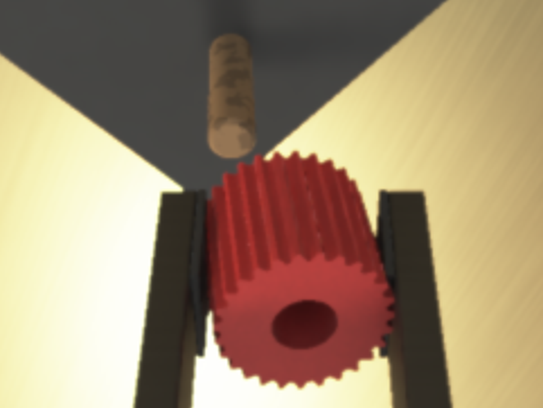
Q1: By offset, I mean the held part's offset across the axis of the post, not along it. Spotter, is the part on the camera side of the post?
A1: Yes
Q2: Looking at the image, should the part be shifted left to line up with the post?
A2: Yes
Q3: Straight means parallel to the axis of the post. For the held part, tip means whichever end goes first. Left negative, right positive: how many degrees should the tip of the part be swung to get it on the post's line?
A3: 4°
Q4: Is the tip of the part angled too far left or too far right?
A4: Too far left
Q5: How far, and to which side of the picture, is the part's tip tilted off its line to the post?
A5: 4° to the left
